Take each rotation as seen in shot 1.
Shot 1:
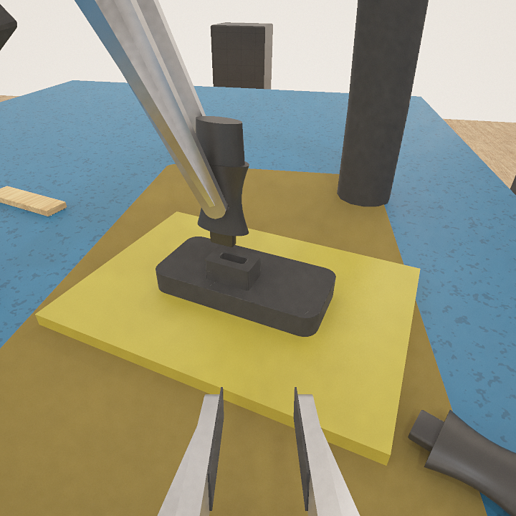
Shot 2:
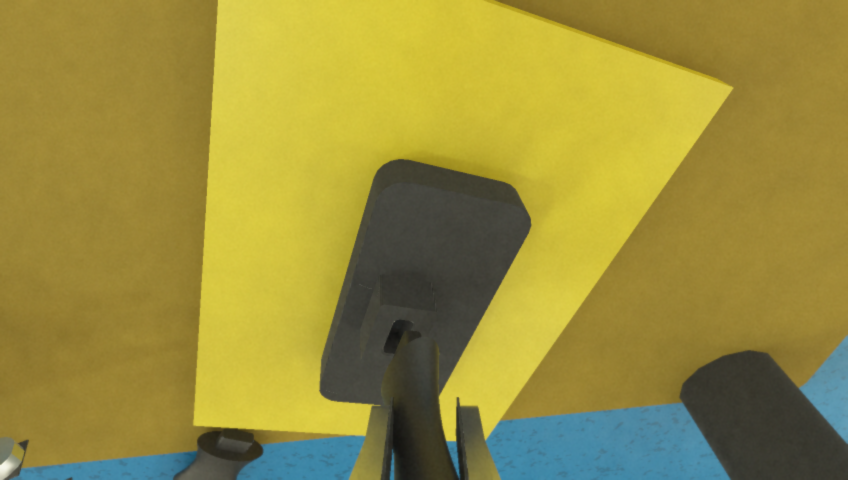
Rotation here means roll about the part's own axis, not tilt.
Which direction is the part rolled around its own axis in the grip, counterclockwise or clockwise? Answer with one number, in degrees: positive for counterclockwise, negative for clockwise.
-18
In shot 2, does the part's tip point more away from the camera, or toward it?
Away
